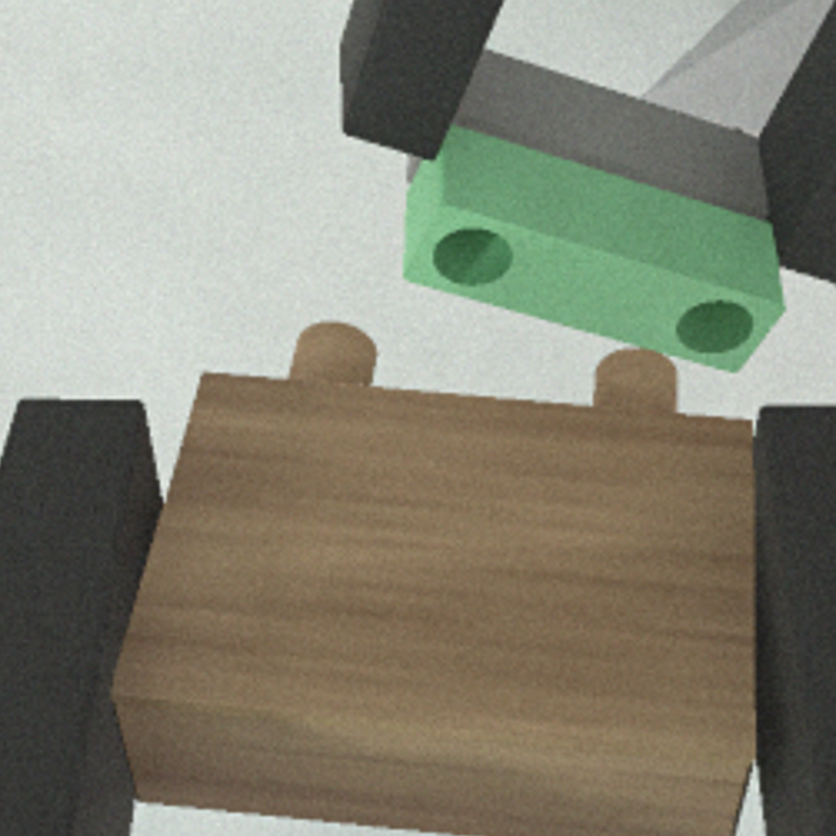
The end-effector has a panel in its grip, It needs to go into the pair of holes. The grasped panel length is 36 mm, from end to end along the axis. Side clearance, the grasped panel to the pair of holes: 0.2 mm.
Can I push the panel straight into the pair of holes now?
No. Tilt the panel's back end 6° right, pivoting on its leading end. Twist it 21° clockwise, as seen from its back end. Shift the panel 8.9 mm right and 9.0 mm farther from the camera. Then push it straight in.
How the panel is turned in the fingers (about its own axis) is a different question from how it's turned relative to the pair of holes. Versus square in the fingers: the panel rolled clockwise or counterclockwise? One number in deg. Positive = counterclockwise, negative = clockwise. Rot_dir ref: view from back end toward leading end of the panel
0
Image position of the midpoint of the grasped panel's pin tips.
(486, 357)
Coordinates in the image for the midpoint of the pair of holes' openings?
(596, 293)
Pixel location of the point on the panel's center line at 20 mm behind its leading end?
(457, 571)
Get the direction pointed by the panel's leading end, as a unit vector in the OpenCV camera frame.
[0.11, -0.73, 0.68]
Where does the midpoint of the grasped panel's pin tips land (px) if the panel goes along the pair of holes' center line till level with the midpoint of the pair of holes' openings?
(485, 219)
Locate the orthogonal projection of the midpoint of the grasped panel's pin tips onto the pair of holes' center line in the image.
(605, 430)
